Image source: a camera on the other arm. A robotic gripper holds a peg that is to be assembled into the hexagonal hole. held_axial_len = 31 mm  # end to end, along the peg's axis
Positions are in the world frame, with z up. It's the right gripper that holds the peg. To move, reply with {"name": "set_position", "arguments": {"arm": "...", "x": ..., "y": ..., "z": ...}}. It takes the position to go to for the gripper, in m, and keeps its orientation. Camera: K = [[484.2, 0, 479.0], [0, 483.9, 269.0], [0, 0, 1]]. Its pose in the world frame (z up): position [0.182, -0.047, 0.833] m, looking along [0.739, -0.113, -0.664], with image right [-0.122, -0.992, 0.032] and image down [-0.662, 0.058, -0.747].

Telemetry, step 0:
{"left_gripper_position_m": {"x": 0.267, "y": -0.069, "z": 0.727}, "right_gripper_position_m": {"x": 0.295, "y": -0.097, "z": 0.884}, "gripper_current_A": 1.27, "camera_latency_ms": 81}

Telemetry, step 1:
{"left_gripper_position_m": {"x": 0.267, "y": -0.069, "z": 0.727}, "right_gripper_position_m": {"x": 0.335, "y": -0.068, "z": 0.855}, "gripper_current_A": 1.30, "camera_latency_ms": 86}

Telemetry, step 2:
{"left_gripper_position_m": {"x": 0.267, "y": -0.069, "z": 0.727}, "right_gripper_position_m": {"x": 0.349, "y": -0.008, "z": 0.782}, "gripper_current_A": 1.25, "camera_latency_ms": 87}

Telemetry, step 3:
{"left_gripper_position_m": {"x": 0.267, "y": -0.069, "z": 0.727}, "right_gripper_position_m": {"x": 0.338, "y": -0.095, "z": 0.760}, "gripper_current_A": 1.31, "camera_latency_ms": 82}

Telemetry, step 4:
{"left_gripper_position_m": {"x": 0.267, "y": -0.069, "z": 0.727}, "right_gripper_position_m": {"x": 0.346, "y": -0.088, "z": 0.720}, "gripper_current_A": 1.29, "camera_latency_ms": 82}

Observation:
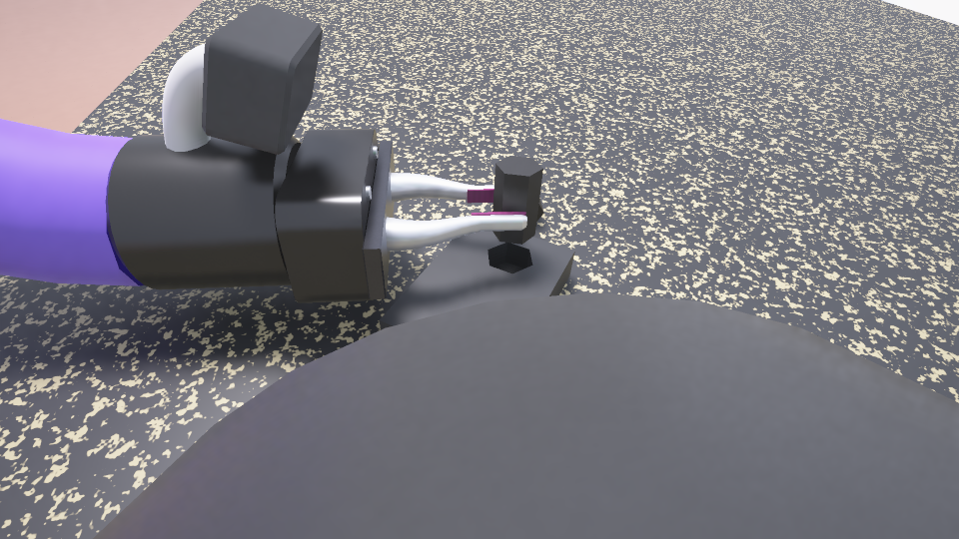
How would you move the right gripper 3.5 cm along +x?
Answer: {"name": "set_position", "arguments": {"arm": "right", "x": 0.381, "y": -0.088, "z": 0.720}}

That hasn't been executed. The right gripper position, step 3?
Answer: {"x": 0.338, "y": -0.095, "z": 0.760}
